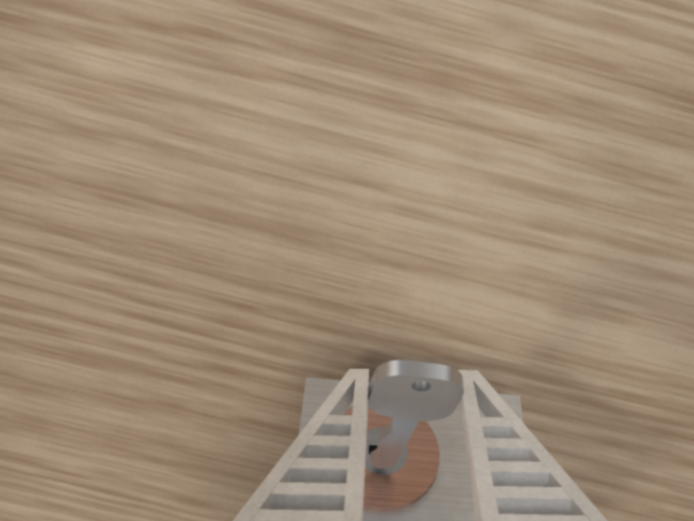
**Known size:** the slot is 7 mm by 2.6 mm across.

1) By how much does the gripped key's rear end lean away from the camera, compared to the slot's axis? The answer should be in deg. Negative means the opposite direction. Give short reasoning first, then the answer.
Tip at (379, 463)
30 mm back along its center line: (406, 407)
If it were straight, that would be at (391, 397)
The difference has a component of 5.9 px towards the camera
At about 4.12 px/mm, that's 5.9 / 4.12 = 1.4 mm
Its rear end leans asin(1.4 / 30) = 3° that way, so its tip points away from the camera
So: -3
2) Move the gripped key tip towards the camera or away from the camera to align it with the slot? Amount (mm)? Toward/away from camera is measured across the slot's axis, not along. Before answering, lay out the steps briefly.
Tip at (379, 463), slot at (382, 450)
Gap along the axis ≈ 2.6 mm
Pushed straight in, it lands at (378, 468)
Its miss has a component of 18.3 px towards the camera
Scale that way ≈ 3.77 px/mm
Offset = 18.3 / 3.77 = 4.9 mm
So: 4.9 mm away
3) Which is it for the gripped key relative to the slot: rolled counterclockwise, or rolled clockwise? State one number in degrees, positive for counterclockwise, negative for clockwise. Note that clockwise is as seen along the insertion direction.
+1
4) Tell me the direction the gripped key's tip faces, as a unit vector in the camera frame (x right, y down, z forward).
[-0.18, 0.64, 0.75]
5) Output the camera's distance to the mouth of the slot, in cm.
19.0 cm
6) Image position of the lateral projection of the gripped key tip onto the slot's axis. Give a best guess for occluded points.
(383, 445)
